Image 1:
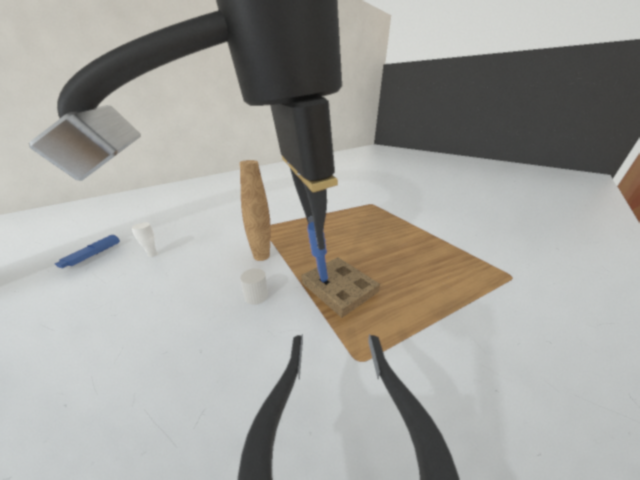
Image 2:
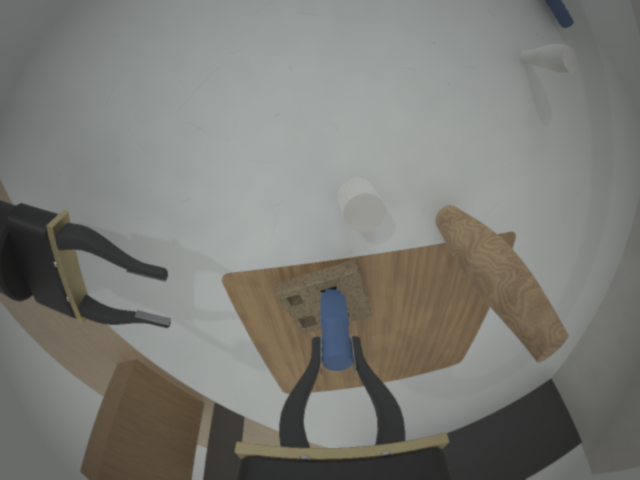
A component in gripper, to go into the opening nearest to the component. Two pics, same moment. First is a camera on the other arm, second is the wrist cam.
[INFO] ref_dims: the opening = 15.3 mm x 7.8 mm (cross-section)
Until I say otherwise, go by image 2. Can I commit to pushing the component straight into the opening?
Not yet. Tilt the component's rear end 10 degrees farther from the camera, pivoting on its leading end. Roll it 28 degrees counterclockwise, as seen from its rear end. Shift the component 2.3 mm left and 0.6 mm farther from the camera. Then push it straight in.
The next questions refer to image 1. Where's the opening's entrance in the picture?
(324, 281)
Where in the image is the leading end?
(323, 278)
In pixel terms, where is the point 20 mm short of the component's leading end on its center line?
(321, 266)
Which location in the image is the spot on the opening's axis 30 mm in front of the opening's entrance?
(325, 261)
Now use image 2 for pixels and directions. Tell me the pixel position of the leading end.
(332, 292)
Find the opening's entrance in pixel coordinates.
(329, 291)
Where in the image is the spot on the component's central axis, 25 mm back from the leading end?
(333, 310)
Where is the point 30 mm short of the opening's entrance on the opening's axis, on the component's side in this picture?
(332, 317)
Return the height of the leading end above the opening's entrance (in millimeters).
2.5
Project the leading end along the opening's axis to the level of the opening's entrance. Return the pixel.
(332, 290)
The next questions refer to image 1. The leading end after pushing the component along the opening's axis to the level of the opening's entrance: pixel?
(323, 280)
